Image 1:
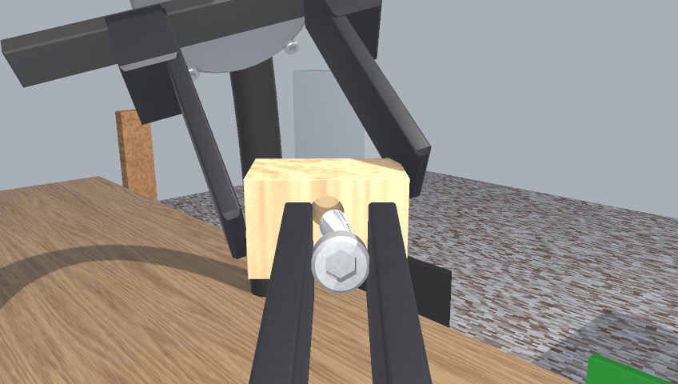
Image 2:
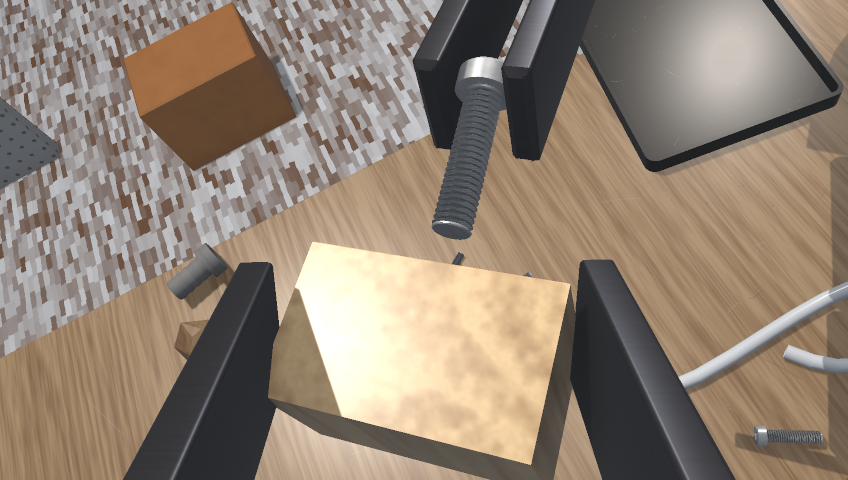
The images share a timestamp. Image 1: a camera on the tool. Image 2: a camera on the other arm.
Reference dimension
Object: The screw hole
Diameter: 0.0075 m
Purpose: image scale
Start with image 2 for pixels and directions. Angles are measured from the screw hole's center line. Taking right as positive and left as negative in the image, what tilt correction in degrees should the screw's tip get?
-3°
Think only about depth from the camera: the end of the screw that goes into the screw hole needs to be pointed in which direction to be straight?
Toward the camera
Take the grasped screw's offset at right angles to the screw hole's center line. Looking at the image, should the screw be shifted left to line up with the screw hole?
No
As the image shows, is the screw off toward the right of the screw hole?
No
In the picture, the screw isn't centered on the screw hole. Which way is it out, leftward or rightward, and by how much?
Leftward, 1.4 mm
